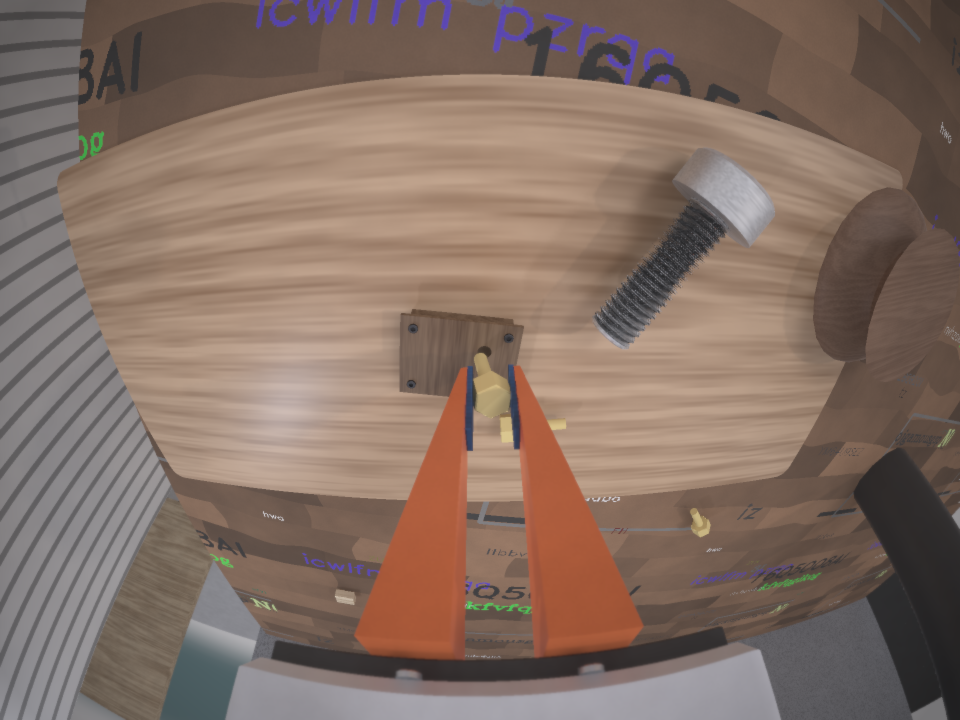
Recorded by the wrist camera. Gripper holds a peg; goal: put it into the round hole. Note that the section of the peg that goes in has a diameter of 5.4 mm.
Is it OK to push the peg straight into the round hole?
No. Tilt the peg's rear end 8 degrees to the left and 5 degrees away from the viewer, pivoting on its tip. Move the peg 2 mm to the right and 2 mm toward the viewer. Then push it straight in.
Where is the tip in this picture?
x=480, y=358
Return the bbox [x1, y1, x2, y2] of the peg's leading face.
[473, 353, 486, 364]
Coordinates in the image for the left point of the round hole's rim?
x=477, y=352
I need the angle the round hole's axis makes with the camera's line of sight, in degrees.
33 degrees
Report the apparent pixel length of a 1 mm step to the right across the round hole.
2.4
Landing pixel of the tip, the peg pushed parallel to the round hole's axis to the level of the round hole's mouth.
x=480, y=355
